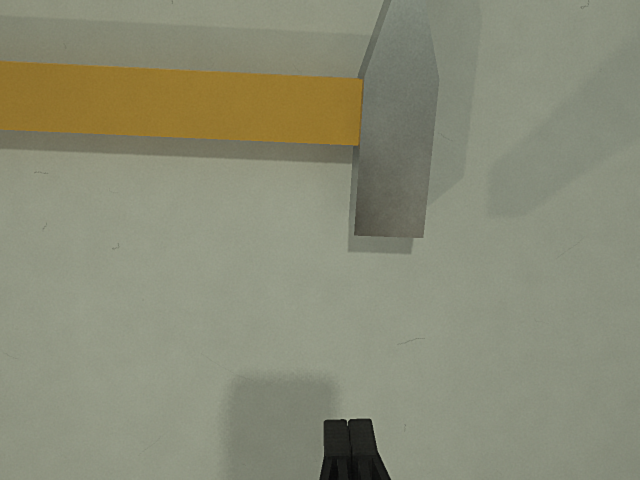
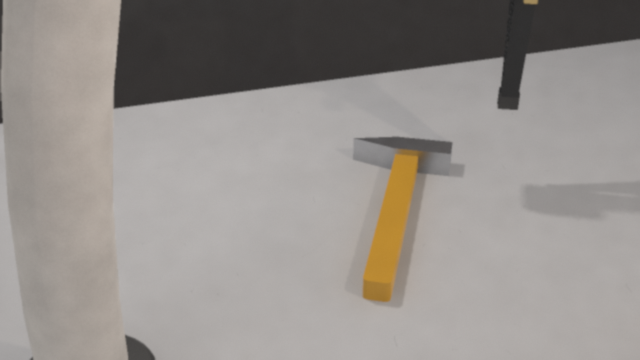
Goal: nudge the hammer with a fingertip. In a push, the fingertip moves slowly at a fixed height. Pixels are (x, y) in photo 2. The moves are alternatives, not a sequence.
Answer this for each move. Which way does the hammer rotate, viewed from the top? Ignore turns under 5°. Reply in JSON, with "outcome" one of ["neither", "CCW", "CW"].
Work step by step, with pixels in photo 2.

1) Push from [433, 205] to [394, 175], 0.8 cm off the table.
Center of mass: [409, 161]
Looking along the push, its line passes 2.3 cm left of the center of mass.
Pushing on the left turns it clockwise.
Answer: {"outcome": "CW"}

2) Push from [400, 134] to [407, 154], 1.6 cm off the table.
Center of mass: [409, 161]
Looking along the push, its line passes 0.1 cm right of the center of mass.
That leaves almost no lever to turn it.
Answer: {"outcome": "neither"}
